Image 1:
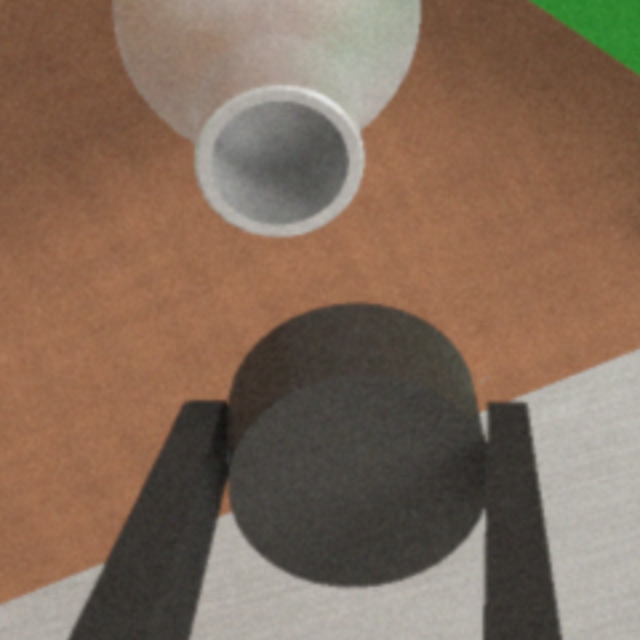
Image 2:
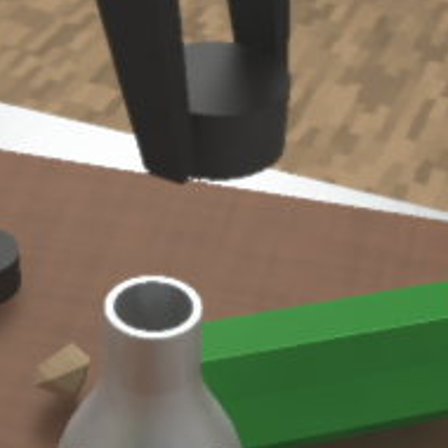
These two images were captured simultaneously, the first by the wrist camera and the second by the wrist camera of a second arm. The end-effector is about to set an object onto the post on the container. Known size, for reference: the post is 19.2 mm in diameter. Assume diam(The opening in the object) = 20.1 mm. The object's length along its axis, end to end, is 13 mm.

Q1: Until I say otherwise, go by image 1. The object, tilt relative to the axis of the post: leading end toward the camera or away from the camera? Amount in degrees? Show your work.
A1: Leading end at (351, 407)
10 mm back along its center line: (358, 468)
If it were straight, that would be at (359, 467)
The difference has a component of 0.3 px away from the camera
At about 8.7 px/mm, that's 0.3 / 8.7 = 0.0 mm
Its back end leans asin(0.0 / 10) = 0° that way
Answer: 0°

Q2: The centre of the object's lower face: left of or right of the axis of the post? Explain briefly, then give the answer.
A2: Leading end at (351, 407), post at (279, 164)
Gap along the axis ≈ 37.1 mm
Pushed straight on, it lands at (329, 225)
Its miss has a component of 42.9 px right
Scale that way ≈ 8.76 px/mm
Offset = 42.9 / 8.76 = 4.9 mm
Answer: right

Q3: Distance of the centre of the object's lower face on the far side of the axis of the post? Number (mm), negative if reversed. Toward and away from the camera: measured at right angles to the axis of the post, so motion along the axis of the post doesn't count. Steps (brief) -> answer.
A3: Image 1: leading end at (351, 407), post at (279, 164)
Image 2: leading end at (213, 142), post at (153, 306)
Let g be the gap along the axis, d the offset away from image 1's camera, and s the offset to the right in image 1
s ≈ 4.9 mm
In image 1 it looks 24.2 mm out along the axis: 0.45 g + 0.89 d - 0.02 s = 24.2
In image 2 it looks 28.3 mm out along the axis: 0.77 g - 0.35 d + 0.53 s = 28.3
Solving: g = 37.2 mm, d = 8.5 mm
Answer: 8.5
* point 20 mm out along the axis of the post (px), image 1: (286, 251)
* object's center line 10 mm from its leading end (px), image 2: (216, 90)
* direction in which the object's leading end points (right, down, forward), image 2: [-0.02, 0.74, 0.67]
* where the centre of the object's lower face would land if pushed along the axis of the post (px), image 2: (204, 309)

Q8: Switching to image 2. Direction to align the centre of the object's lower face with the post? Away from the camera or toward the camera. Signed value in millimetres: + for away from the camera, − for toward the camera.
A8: 0.3
